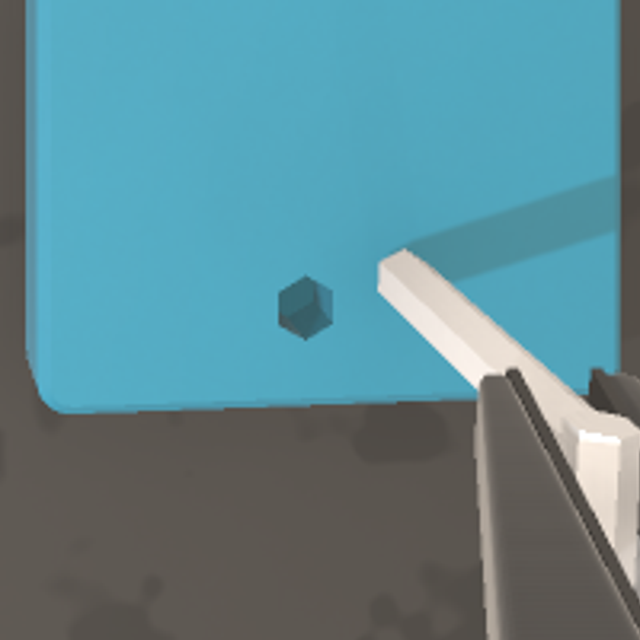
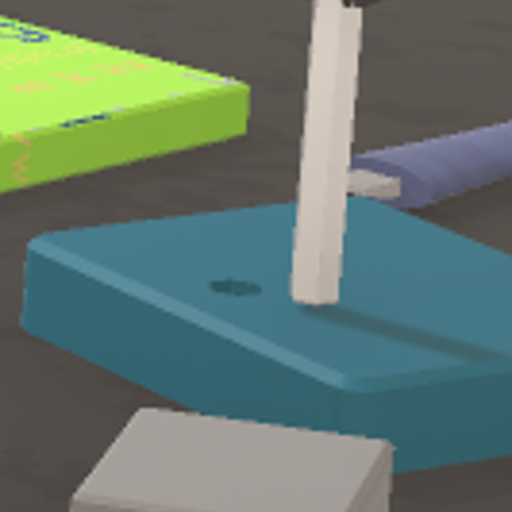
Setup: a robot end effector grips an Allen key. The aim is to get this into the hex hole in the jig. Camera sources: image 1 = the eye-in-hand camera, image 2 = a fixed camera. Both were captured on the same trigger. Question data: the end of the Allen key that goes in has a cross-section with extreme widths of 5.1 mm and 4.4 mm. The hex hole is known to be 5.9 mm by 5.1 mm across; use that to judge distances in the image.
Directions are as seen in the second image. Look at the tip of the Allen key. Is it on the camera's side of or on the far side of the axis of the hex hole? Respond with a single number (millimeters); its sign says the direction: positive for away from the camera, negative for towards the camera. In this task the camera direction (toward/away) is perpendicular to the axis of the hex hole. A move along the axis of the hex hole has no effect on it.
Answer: -5

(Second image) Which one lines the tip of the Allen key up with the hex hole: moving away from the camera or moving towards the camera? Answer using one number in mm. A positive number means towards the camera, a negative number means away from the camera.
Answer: -5
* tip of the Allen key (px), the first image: (401, 275)
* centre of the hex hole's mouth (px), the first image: (305, 308)
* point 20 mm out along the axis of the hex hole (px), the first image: (377, 393)
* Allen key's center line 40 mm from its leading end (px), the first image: (604, 465)
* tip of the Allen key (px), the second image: (313, 299)
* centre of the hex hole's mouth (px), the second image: (235, 287)
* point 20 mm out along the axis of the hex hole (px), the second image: (251, 90)
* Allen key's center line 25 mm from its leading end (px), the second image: (334, 50)
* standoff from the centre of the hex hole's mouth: 1 mm
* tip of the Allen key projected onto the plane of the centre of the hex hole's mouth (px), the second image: (312, 308)
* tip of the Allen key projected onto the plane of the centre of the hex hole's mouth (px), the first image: (398, 272)

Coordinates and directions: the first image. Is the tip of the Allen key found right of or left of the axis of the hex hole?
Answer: right
